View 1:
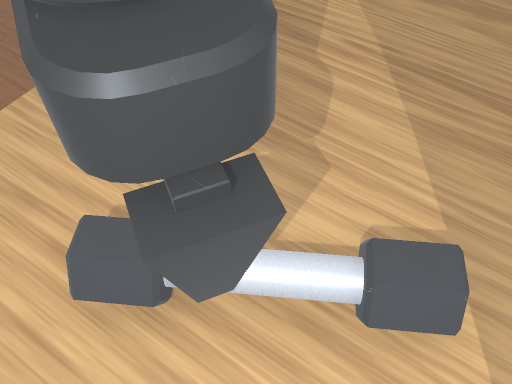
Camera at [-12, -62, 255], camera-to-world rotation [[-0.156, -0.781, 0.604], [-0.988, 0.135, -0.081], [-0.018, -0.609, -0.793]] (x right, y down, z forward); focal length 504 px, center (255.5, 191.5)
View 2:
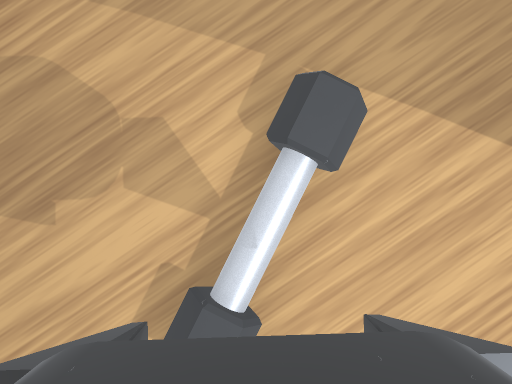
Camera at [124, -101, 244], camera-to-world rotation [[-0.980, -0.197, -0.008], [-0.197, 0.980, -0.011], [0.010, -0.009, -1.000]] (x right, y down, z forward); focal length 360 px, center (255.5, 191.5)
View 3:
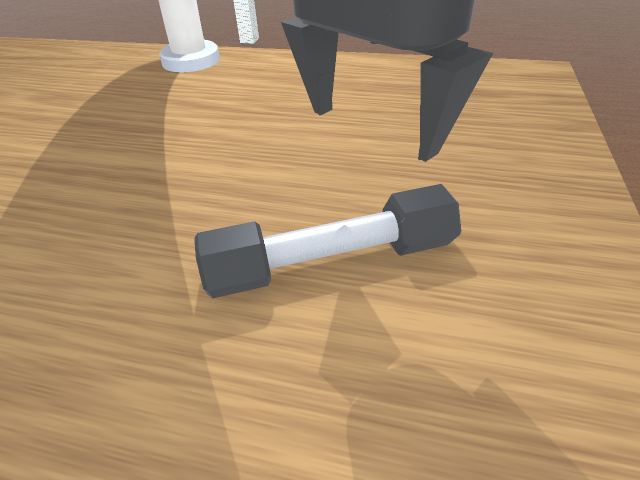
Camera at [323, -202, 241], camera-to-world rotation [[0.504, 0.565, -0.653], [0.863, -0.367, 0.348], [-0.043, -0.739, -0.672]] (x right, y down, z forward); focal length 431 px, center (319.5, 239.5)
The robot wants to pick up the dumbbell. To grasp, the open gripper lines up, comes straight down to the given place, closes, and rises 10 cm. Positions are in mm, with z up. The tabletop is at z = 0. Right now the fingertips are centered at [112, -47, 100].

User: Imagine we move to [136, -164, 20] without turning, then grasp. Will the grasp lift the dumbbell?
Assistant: No

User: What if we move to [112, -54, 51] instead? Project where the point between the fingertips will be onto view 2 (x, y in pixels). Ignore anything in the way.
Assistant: [257, 284]

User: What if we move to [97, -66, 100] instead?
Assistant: [302, 294]

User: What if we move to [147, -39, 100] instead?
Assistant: [166, 336]

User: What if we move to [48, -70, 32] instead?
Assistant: [369, 272]

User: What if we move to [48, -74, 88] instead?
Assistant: [413, 289]
